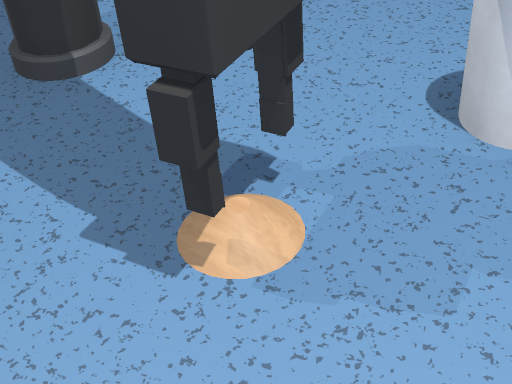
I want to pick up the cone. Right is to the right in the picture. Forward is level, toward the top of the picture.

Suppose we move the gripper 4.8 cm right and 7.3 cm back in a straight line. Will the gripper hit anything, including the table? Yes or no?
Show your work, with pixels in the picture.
Path of the gripper's tip: [244, 166] to [342, 249]
Height above the table: 4.0 cm to 4.0 cm
Nothing is in the way.
Answer: No
